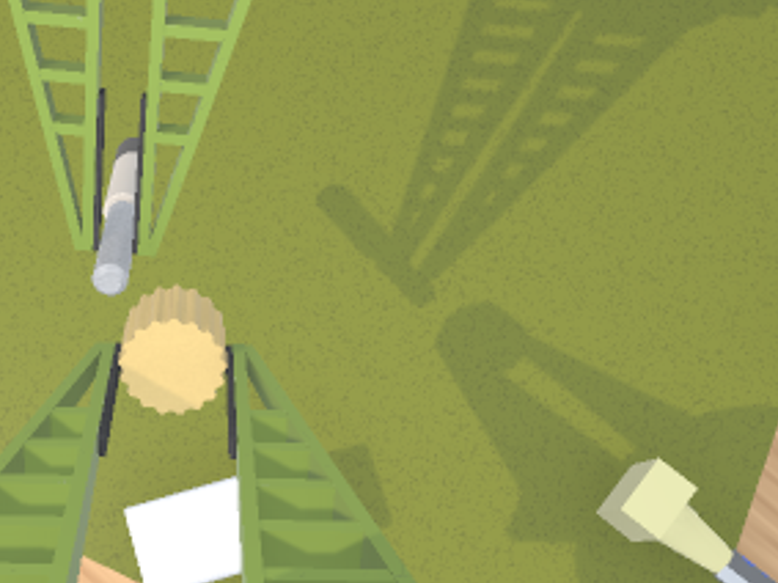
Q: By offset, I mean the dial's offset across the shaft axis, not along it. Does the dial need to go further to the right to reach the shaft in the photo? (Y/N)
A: N
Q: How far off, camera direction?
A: 4 mm too far from the camera.
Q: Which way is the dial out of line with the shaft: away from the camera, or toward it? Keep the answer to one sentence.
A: It is out of line away from the camera.
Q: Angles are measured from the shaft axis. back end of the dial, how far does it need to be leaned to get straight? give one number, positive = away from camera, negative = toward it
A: +6.3°
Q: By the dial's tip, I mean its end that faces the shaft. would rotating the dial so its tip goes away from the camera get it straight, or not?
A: no
